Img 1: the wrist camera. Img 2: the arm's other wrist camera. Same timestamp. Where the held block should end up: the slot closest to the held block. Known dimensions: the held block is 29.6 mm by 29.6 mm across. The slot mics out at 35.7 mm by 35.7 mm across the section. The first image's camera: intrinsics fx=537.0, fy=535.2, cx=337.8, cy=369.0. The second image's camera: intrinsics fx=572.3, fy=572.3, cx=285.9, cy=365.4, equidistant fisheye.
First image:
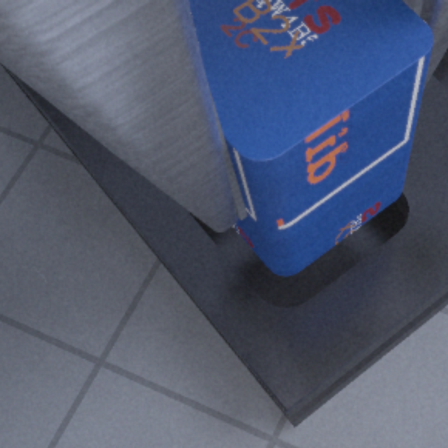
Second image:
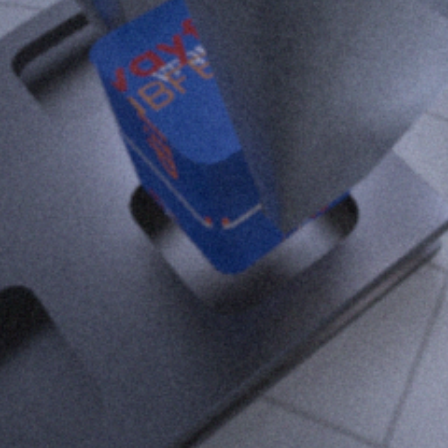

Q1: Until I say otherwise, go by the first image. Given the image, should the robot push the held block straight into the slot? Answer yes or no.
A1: Yes. It's lined up and straight, so guide it straight in.

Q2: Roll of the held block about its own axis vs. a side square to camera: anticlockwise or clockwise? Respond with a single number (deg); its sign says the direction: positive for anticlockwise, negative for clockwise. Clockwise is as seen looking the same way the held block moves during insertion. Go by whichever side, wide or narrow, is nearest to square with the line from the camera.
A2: 32.4

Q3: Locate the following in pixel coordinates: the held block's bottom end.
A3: (296, 179)

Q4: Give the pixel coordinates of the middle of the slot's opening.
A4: (296, 202)

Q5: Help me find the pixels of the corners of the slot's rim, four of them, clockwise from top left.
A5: (170, 191), (310, 96), (423, 213), (280, 321)

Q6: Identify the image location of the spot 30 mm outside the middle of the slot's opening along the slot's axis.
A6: (281, 87)

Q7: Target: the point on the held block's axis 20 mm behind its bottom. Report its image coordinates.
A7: (286, 97)

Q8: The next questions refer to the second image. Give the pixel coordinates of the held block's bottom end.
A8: (243, 176)

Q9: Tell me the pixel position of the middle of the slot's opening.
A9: (242, 205)

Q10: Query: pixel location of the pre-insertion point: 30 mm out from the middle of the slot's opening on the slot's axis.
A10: (228, 103)

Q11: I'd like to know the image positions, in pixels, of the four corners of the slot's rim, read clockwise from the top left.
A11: (116, 199), (257, 105), (374, 216), (224, 329)

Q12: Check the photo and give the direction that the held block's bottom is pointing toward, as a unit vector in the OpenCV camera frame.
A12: [0.00, 0.25, 0.97]

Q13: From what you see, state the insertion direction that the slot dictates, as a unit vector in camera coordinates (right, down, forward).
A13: [0.00, 0.25, 0.97]

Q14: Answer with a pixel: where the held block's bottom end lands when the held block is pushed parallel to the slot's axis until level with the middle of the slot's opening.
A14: (246, 202)

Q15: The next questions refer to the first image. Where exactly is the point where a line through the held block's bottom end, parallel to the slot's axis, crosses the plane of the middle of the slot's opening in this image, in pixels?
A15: (299, 205)
